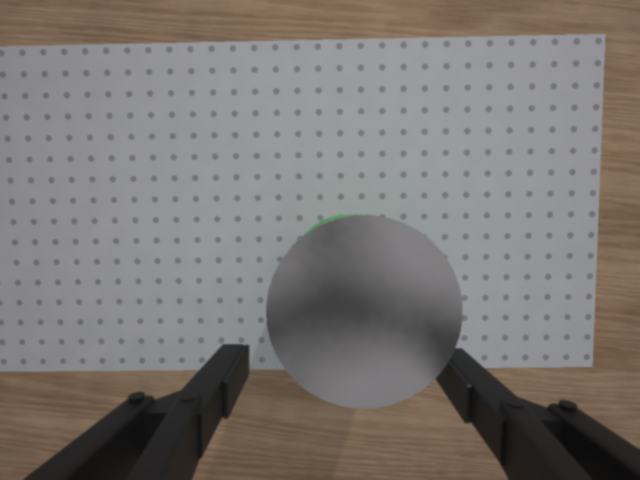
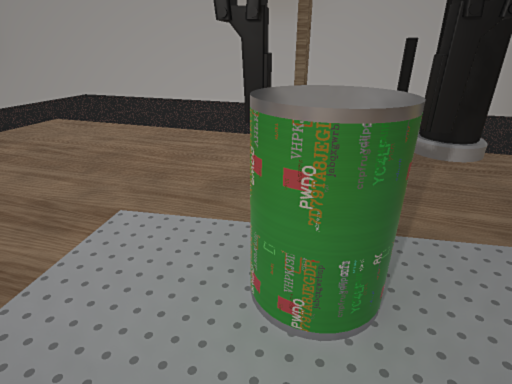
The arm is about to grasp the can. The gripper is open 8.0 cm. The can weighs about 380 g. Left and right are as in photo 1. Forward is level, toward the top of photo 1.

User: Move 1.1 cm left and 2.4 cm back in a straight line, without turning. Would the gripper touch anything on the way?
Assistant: No.
